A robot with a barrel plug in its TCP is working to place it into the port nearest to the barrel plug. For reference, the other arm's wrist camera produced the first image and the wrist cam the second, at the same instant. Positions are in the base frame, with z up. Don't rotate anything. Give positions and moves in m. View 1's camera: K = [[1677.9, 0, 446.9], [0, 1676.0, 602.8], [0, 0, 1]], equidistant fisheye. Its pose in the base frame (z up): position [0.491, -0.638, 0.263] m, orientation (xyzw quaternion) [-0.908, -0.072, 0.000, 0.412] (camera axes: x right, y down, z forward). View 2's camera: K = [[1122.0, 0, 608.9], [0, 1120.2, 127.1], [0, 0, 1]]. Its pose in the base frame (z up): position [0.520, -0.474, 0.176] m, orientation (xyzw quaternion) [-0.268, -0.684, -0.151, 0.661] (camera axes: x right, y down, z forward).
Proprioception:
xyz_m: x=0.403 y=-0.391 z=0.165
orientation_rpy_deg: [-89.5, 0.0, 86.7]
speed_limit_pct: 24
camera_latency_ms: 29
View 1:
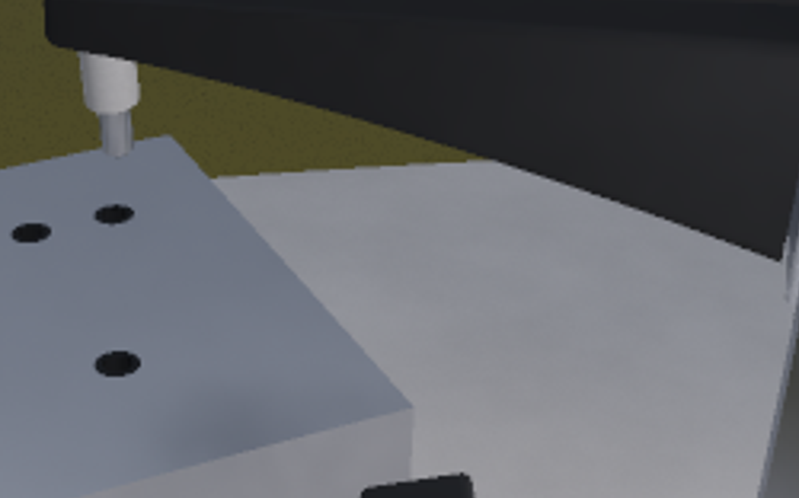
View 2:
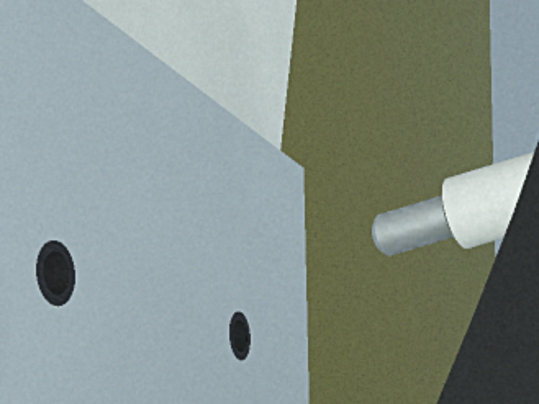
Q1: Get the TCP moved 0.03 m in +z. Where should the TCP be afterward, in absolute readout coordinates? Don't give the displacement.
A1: x=0.403 y=-0.391 z=0.195
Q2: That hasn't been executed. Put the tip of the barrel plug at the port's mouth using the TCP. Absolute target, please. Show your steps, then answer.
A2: Now at x=0.403 y=-0.391 z=0.165
Move by x=-0.003 y=0.000 z=-0.045
x: 0.403 - 0.003 = 0.400
y: -0.391 + 0.000 = -0.391
z: 0.165 - 0.045 = 0.120
Answer: x=0.400 y=-0.391 z=0.120
